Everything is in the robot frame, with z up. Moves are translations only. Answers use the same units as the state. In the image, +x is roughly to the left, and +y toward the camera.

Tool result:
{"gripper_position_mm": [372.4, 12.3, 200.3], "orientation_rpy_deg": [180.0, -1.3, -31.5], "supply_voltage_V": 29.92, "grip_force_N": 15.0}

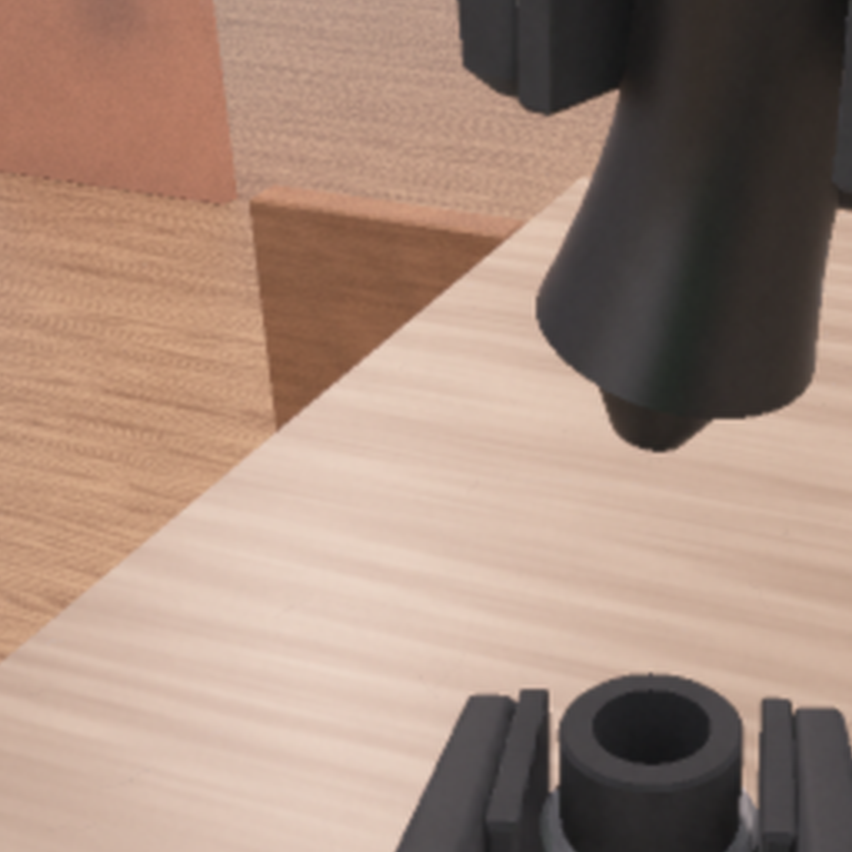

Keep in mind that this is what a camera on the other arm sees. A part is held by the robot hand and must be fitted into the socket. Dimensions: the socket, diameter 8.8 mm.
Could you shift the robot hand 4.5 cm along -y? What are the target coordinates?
[372.4, -32.7, 200.3]
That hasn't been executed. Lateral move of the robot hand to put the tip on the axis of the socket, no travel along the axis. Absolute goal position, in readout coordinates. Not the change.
[372.0, 10.3, 200.3]
